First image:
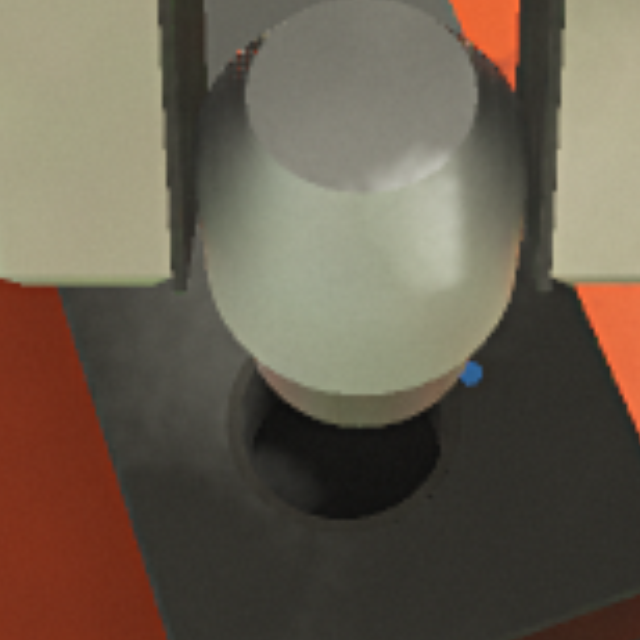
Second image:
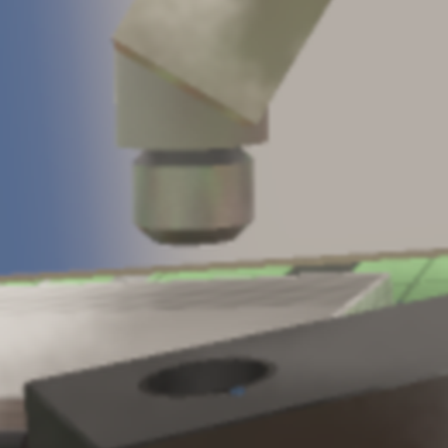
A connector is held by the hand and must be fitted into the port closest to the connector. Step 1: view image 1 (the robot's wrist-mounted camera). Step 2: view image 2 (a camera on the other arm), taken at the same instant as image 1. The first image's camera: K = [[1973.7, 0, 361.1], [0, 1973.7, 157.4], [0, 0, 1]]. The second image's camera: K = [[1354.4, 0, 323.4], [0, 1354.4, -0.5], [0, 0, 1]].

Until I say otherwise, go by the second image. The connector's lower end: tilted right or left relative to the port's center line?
Left

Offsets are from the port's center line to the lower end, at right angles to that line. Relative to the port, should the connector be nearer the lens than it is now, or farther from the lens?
Farther

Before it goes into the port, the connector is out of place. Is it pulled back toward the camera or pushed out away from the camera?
Pulled back
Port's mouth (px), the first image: [343, 418]
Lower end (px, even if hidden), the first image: [361, 334]
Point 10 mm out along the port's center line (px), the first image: [342, 380]
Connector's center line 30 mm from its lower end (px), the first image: [361, 138]
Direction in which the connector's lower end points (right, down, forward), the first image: [0.00, 0.50, 0.86]
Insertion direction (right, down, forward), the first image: [0.01, 0.43, 0.90]
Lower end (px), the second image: [194, 238]
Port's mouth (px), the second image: [207, 376]
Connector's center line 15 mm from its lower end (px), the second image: [192, 135]
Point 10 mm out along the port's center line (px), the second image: [200, 308]
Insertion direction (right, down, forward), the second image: [0.10, 0.99, -0.01]
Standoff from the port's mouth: 20.5 mm
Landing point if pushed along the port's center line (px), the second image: [209, 379]
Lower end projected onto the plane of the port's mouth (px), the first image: [362, 416]

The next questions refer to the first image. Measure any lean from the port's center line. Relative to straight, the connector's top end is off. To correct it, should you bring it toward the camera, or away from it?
toward
